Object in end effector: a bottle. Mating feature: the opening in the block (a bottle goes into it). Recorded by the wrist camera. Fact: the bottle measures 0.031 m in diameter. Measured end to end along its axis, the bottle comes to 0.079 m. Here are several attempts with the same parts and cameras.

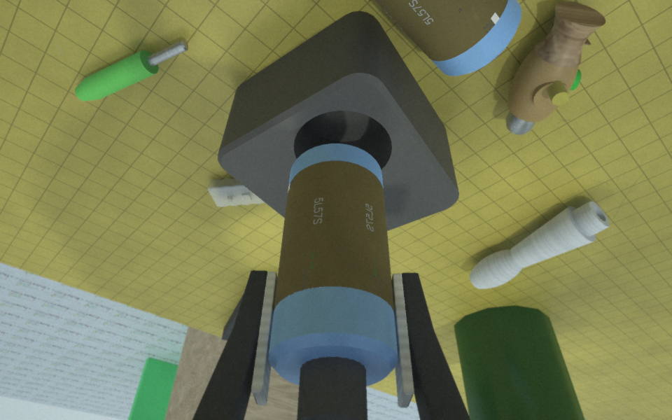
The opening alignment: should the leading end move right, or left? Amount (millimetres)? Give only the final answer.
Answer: right, 2.1 mm
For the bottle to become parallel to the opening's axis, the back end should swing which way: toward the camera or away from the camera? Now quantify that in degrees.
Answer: away, 3 degrees
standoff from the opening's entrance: 12.4 mm

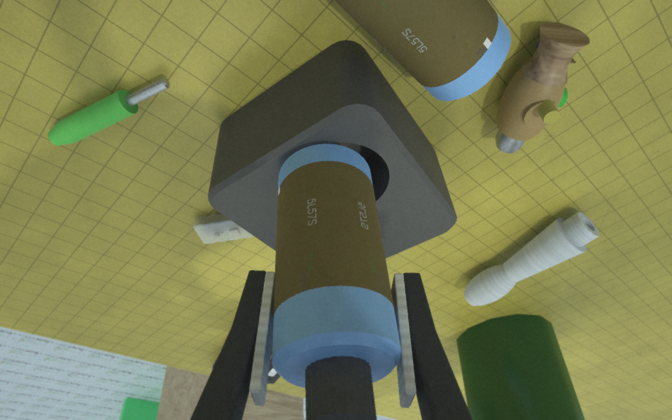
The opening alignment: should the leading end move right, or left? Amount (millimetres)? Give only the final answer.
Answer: right, 4.8 mm
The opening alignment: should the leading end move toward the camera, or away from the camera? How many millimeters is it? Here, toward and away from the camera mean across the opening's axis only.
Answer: away, 3.8 mm
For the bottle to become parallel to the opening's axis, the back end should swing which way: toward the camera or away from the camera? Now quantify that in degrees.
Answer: away, 1 degree
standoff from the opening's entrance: 0.3 mm

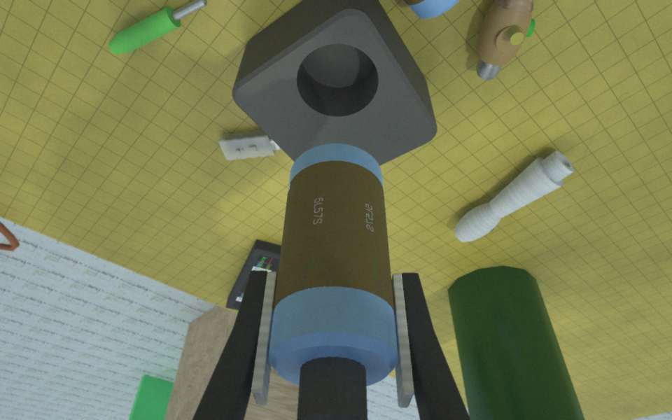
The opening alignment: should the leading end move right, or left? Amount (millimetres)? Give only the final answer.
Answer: 0.0 mm
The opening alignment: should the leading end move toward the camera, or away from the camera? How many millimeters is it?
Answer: 0.0 mm
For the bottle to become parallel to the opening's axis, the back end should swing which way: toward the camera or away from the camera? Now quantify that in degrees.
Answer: 0 degrees
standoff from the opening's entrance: 57.2 mm

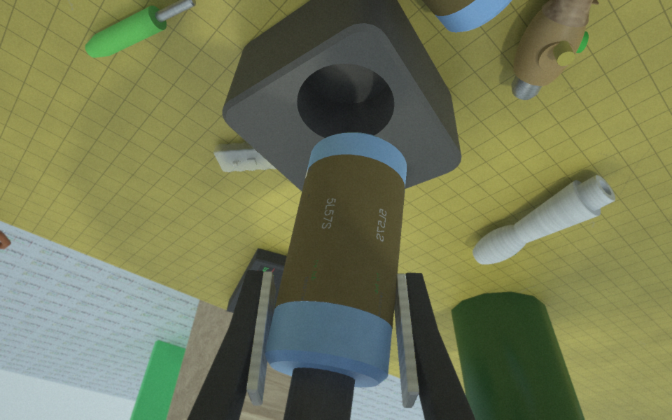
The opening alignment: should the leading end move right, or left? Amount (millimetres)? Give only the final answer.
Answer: left, 5.6 mm
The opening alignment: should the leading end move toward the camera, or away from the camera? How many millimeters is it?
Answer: toward, 0.3 mm
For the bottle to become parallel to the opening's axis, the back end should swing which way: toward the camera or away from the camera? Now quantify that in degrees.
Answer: toward, 8 degrees
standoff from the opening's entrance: 26.3 mm

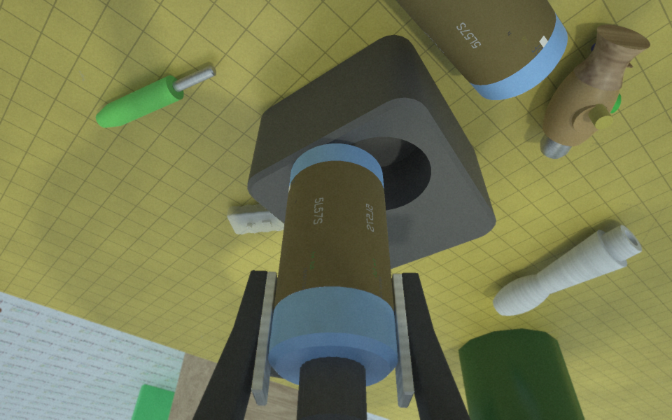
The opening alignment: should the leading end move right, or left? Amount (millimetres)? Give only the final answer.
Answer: right, 14.6 mm
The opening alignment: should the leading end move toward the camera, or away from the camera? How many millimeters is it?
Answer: away, 2.4 mm
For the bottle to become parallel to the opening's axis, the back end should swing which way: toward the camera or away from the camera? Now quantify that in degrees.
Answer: 0 degrees
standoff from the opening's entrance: 0.8 mm

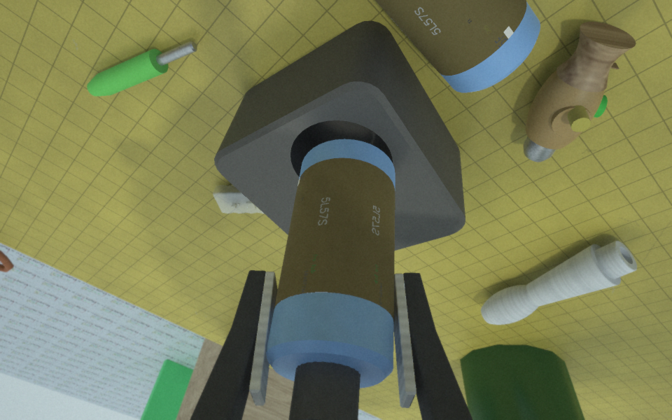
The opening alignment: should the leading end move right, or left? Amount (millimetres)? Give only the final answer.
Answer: left, 2.8 mm
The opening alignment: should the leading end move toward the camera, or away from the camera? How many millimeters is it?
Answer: away, 0.8 mm
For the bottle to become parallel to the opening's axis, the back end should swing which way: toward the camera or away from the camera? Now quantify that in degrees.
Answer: toward, 4 degrees
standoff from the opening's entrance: 3.5 mm
